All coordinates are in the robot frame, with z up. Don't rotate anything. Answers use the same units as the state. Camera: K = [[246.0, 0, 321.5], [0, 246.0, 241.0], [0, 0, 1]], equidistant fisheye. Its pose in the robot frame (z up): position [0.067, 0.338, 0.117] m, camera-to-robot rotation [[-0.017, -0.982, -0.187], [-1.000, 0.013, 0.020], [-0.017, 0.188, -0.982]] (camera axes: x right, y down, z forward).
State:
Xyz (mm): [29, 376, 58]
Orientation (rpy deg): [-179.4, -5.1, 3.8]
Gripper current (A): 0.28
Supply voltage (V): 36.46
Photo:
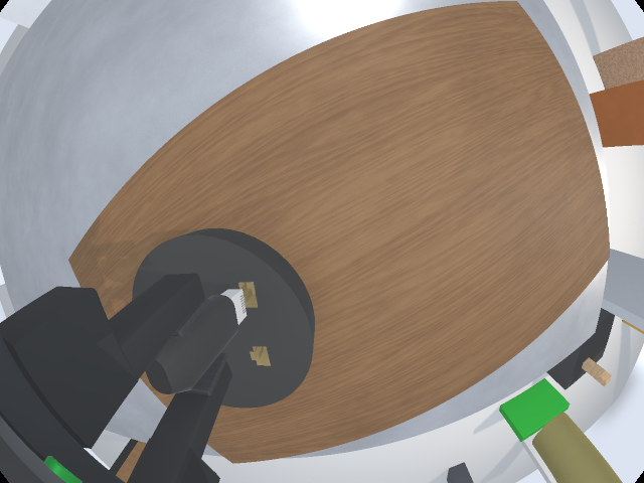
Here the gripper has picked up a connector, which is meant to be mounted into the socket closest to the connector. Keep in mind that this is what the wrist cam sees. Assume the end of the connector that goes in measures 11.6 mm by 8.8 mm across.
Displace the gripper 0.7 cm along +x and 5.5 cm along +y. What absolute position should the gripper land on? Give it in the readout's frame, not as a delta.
[36, 431, 58]
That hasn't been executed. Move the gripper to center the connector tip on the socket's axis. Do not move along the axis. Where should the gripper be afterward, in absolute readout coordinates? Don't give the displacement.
[30, 373, 58]
